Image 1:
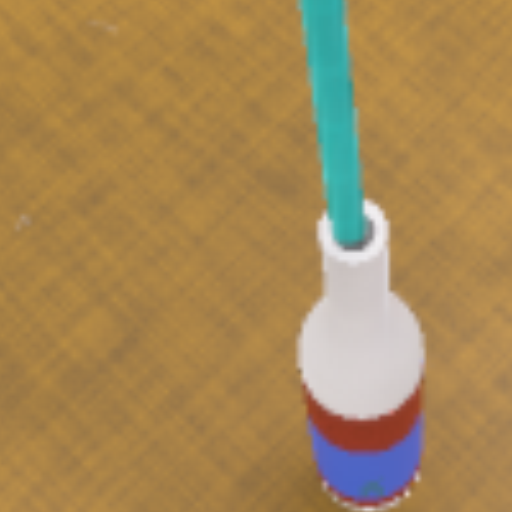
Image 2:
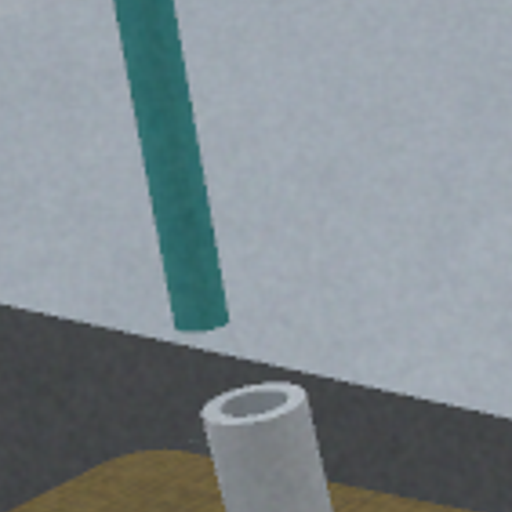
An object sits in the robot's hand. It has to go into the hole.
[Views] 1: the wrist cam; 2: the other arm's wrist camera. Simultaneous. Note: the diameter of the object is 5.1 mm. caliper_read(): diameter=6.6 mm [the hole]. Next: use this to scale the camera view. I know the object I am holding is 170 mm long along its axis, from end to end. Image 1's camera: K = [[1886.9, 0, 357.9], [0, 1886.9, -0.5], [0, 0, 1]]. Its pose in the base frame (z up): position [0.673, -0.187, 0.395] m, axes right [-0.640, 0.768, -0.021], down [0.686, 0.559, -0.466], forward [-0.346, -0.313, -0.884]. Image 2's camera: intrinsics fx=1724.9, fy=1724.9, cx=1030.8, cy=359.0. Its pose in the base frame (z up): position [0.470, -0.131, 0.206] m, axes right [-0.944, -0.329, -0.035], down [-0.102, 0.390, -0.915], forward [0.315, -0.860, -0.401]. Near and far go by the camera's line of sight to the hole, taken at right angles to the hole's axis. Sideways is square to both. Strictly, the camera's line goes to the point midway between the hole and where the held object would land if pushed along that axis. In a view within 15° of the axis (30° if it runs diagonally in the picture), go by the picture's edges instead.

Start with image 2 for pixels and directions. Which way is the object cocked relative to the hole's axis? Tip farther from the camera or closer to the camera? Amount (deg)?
1° closer
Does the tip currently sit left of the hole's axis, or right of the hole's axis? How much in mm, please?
2.9 mm left
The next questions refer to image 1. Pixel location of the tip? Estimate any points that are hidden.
(348, 227)
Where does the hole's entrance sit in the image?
(353, 230)
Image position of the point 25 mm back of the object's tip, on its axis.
(339, 149)
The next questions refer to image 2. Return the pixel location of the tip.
(202, 323)
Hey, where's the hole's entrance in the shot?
(254, 403)
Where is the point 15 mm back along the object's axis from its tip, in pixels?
(176, 178)
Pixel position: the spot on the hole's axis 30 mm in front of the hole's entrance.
(186, 119)
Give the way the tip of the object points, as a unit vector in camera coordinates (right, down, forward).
[-0.01, 0.93, 0.37]
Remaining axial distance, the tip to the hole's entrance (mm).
9.2 mm
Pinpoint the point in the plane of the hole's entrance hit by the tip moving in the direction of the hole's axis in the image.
(222, 406)
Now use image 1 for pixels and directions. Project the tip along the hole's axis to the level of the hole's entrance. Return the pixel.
(349, 250)
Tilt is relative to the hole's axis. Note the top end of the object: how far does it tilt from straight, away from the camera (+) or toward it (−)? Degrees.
3°
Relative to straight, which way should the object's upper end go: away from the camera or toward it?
Its upper end should go toward the camera.
